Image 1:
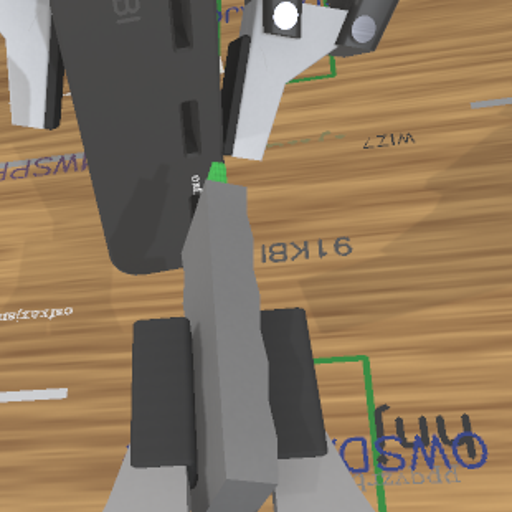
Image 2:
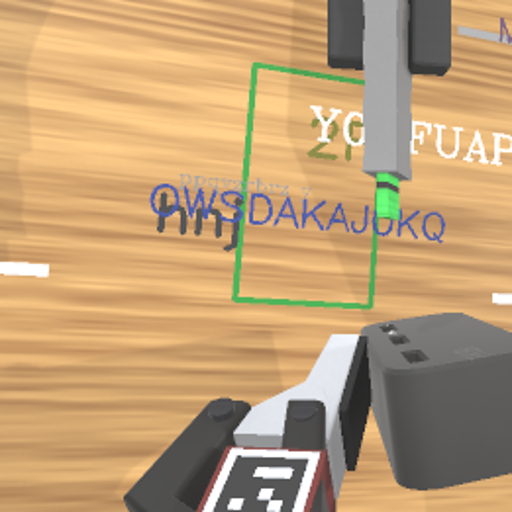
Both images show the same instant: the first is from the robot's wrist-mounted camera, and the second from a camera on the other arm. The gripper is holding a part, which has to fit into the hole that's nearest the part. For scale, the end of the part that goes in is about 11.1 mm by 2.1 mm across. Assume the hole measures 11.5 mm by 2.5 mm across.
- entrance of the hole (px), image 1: (190, 129)
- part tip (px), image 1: (210, 188)
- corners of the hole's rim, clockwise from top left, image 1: (181, 104), (194, 102), (199, 153), (186, 156)
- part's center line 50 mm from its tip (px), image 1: (228, 445)
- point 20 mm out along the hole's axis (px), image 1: (209, 195)
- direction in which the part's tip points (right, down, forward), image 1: [-0.02, -0.82, 0.57]
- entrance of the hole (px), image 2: (399, 339)
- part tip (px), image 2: (388, 218)
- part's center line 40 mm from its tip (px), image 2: (389, 17)
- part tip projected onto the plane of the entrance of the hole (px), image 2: (404, 343)
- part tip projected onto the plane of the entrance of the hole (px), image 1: (186, 103)

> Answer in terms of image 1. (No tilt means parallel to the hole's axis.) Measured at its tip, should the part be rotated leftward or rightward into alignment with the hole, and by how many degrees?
Leftward, 7°

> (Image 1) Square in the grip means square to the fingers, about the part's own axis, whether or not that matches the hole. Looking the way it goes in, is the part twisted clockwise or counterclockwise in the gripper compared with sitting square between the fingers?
It's twisted clockwise in the gripper.

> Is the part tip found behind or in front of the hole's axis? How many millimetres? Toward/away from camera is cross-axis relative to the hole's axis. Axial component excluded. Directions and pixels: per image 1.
in front, 5.8 mm

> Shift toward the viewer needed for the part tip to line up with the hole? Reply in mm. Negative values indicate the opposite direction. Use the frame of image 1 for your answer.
-5.8

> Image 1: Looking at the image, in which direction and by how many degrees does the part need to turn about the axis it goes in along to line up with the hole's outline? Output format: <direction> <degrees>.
counterclockwise 19

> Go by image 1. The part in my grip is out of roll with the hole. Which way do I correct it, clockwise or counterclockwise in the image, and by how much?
Counterclockwise, by 19°.

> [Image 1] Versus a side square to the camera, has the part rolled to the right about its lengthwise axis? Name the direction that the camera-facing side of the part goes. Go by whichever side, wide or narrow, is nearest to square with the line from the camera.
yes

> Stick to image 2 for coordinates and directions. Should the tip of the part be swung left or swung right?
It should be swung right.

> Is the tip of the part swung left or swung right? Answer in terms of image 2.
It's swung left.
